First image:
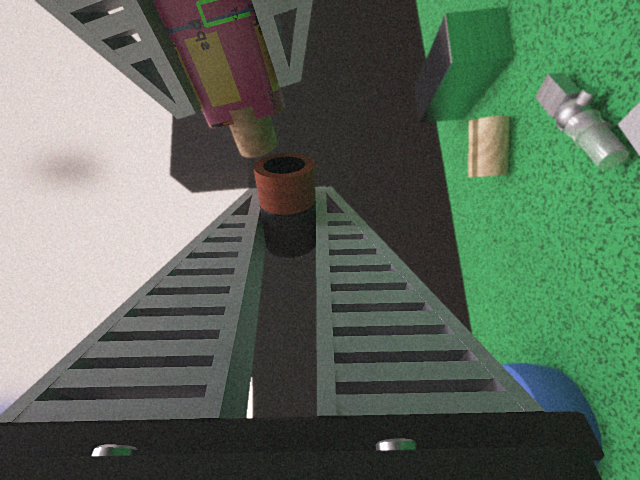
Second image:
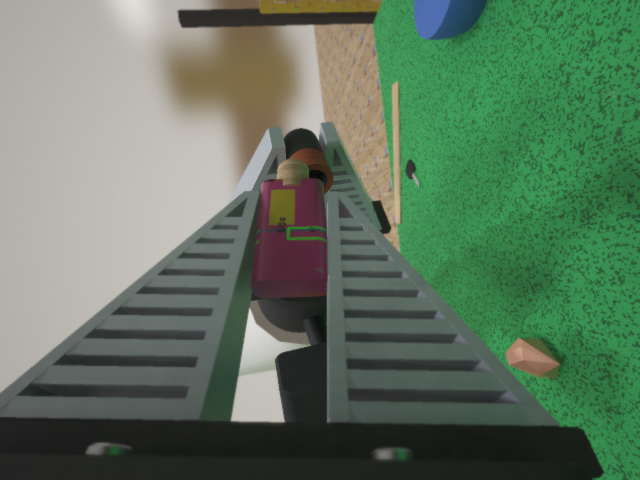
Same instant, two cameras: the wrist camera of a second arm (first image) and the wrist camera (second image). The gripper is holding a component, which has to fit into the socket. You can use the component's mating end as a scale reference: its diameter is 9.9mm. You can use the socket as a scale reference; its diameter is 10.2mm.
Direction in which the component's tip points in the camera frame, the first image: [0.21, 0.73, 0.65]
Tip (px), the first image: (259, 148)
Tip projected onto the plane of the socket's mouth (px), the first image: (260, 154)
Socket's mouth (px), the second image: (312, 182)
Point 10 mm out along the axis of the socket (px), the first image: (280, 122)
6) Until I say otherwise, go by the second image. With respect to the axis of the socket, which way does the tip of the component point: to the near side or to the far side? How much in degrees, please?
Near side, 1.5 degrees
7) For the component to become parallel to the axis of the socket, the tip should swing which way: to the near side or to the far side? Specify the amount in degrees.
Far side, 1.5 degrees
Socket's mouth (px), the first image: (284, 164)
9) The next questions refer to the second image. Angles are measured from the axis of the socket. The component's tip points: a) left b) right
b
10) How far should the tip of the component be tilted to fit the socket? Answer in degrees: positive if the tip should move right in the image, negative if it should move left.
-11.5°
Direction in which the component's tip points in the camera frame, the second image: [-0.04, -0.79, 0.61]
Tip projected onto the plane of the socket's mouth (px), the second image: (292, 167)
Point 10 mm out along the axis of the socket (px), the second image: (319, 201)
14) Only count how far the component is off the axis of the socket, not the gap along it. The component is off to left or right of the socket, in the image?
Left
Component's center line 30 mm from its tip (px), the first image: (208, 5)
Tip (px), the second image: (293, 170)
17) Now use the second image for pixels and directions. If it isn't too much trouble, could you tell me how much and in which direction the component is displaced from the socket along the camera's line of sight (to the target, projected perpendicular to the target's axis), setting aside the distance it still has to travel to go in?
8 mm toward the camera
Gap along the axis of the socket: 2 mm
